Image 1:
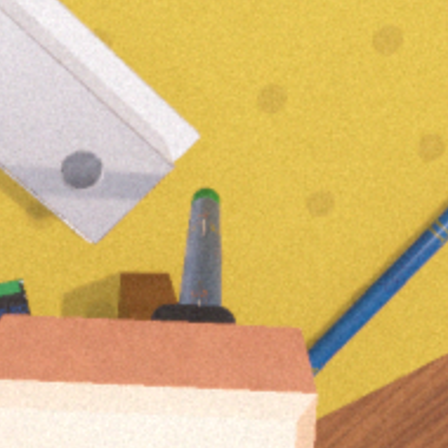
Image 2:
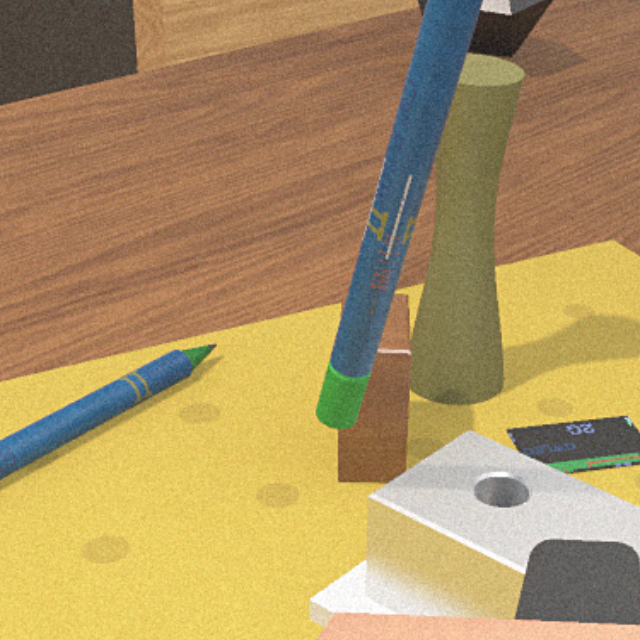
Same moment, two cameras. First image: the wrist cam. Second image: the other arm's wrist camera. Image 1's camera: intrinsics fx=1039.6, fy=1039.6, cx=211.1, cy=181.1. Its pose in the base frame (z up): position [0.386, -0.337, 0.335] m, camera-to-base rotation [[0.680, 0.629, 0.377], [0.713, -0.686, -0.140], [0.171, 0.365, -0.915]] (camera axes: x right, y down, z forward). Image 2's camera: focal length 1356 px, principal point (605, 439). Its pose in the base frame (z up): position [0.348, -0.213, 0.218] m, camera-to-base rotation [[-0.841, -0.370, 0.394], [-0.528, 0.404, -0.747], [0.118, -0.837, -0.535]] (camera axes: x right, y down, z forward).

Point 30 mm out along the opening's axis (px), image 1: (88, 213)
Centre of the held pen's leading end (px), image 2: (335, 418)
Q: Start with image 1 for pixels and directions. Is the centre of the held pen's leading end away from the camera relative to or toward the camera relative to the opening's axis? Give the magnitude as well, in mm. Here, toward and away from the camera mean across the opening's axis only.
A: Away, 13.0 mm
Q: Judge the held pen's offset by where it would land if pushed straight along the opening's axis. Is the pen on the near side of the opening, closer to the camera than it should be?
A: No
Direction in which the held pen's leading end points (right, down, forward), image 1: [0.01, -0.18, 0.98]
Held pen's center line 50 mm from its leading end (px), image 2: (395, 207)
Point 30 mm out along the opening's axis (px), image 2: (513, 360)
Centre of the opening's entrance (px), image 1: (82, 171)
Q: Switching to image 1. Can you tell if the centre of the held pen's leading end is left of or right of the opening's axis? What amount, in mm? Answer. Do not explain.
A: Right, 30.4 mm
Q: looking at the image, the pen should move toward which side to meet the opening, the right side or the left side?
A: the left side
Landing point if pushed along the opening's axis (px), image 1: (197, 181)
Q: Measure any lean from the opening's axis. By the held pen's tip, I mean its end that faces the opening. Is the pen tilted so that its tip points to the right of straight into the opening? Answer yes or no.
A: yes
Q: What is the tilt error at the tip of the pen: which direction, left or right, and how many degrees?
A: Right, 7°
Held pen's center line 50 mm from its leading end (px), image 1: (203, 243)
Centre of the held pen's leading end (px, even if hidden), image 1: (206, 201)
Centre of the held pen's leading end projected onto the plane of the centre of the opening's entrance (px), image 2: (334, 481)
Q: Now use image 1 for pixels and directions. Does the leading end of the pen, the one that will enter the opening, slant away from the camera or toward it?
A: away
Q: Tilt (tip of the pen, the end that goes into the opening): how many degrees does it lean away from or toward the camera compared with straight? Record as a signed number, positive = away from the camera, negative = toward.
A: 14°
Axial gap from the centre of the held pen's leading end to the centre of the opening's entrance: 14.9 mm
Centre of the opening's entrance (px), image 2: (501, 489)
